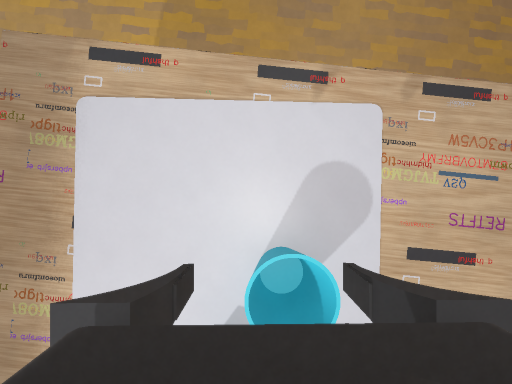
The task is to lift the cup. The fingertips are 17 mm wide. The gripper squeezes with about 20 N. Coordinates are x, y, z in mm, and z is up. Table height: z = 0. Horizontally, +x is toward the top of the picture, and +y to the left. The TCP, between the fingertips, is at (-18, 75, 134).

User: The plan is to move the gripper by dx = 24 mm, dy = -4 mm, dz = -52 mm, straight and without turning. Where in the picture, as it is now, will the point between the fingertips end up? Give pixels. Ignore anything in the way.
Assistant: (269, 224)

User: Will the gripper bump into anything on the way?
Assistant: No

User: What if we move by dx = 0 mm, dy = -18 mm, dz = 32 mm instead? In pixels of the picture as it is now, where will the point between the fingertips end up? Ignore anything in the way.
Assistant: (313, 302)

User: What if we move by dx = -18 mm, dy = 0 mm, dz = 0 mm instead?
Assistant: (268, 307)

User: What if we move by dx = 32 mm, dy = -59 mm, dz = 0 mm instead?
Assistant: (366, 223)

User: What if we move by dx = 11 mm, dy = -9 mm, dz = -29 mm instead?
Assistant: (277, 246)
